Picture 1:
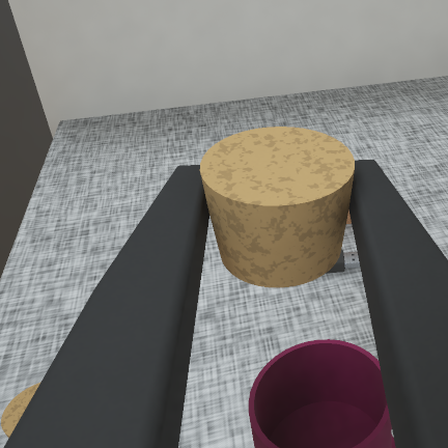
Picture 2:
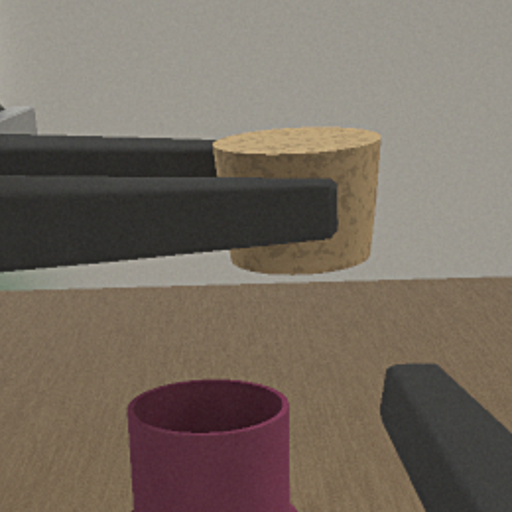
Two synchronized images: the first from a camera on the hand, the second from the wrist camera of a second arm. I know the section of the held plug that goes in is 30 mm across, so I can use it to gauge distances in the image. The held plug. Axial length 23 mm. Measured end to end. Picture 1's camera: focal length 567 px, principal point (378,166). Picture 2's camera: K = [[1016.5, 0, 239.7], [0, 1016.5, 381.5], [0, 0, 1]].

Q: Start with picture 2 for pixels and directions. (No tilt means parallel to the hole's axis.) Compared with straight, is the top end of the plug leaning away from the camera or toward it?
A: Toward
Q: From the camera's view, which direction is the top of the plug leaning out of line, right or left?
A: Left
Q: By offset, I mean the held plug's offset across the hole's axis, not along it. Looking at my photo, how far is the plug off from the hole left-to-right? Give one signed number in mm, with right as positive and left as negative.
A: +19 mm
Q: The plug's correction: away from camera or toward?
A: Toward the camera.
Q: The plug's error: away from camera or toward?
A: Away from the camera.
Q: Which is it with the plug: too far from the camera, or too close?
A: Too far from the camera, 4 mm.
